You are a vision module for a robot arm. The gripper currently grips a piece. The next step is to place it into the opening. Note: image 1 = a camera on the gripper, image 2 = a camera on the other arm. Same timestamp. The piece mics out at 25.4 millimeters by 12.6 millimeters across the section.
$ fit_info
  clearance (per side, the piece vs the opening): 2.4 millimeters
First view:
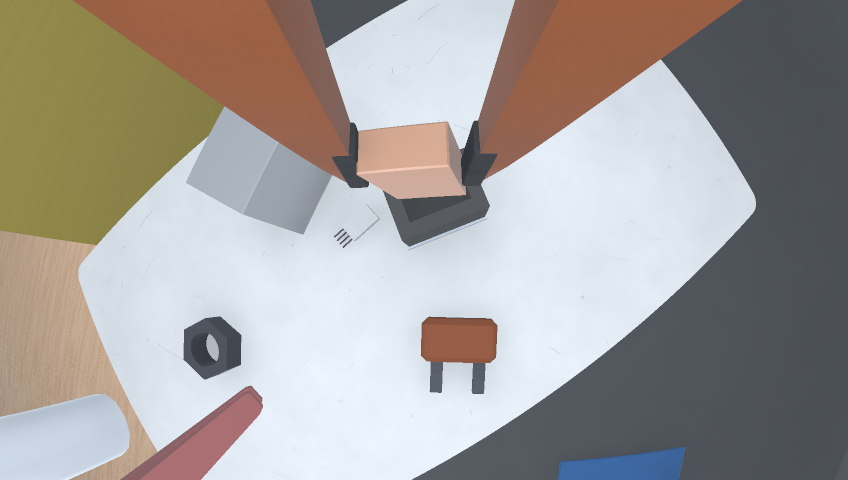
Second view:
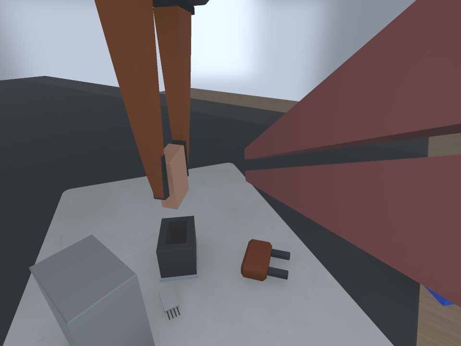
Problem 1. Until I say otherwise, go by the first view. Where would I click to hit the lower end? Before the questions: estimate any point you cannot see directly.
(431, 180)

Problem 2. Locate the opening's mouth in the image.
(433, 192)

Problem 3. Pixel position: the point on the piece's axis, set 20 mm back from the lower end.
(419, 167)

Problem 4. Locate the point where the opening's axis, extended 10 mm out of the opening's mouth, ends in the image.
(432, 187)

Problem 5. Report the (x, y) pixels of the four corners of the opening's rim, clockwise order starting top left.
(396, 187), (457, 164), (471, 198), (409, 222)

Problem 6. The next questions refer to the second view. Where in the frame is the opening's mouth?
(176, 231)

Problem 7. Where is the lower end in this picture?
(176, 198)

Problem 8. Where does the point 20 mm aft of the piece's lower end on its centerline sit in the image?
(173, 178)

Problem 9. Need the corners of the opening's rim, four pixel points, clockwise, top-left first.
(168, 221), (187, 220), (186, 242), (165, 244)

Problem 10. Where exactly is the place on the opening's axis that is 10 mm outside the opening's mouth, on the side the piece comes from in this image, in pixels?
(175, 222)

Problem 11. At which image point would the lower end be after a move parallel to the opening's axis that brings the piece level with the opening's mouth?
(180, 232)

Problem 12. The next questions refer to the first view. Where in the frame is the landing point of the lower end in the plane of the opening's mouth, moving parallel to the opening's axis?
(435, 200)

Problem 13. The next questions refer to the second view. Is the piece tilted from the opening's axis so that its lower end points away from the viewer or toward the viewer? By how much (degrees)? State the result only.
Away, 8°

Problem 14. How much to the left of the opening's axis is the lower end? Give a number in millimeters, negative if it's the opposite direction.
-3.3

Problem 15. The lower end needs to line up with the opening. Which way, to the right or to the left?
Left

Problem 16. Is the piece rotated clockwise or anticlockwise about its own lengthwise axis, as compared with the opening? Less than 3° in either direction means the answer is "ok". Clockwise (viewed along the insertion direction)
Clockwise

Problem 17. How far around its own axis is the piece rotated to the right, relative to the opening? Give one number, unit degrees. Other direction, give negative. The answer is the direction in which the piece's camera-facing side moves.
-20

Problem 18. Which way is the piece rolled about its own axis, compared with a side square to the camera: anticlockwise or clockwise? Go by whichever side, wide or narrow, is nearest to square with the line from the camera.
Clockwise

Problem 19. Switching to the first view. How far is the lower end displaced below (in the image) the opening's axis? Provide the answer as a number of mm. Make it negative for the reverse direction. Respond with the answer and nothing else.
3.4
